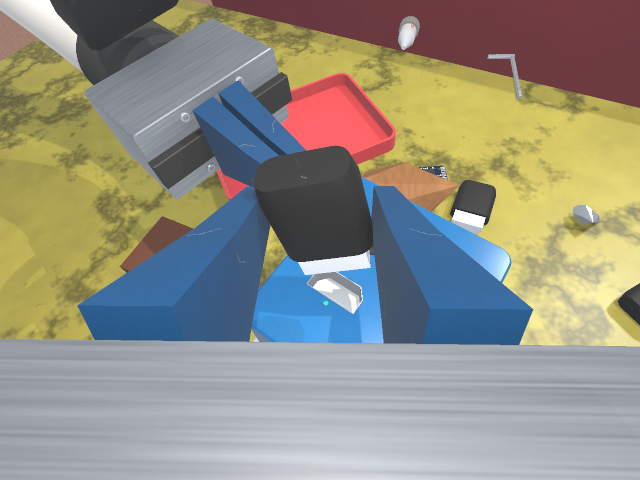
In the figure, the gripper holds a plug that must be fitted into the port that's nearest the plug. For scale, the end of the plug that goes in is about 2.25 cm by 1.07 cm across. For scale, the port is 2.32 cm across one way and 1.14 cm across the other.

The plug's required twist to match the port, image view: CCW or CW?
CW
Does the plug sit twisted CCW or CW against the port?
It sits twisted 34.0° CCW.
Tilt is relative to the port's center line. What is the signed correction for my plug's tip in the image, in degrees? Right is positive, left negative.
-13.6°
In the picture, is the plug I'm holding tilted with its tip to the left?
No
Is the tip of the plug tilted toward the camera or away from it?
toward
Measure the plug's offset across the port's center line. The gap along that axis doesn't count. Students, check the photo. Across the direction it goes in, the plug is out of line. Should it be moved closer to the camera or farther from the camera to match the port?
Farther
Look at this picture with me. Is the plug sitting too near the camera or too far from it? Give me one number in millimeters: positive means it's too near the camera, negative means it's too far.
+3 mm
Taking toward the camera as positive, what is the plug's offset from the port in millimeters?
3 mm
